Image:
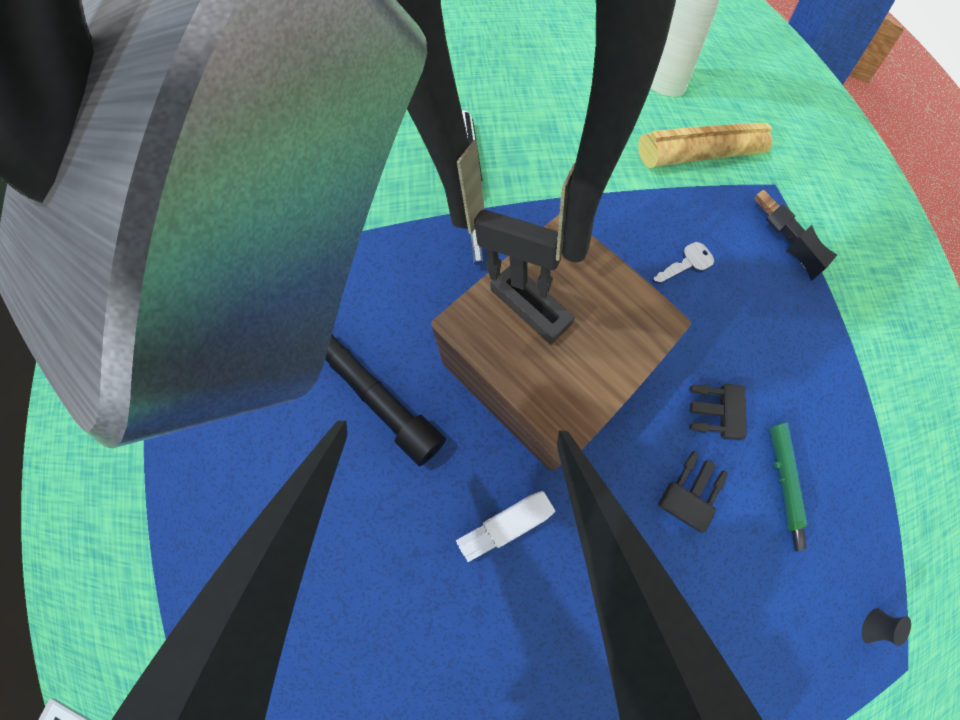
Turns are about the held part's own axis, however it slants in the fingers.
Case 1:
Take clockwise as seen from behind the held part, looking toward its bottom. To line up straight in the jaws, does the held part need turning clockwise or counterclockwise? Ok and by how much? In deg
Counterclockwise, 1°
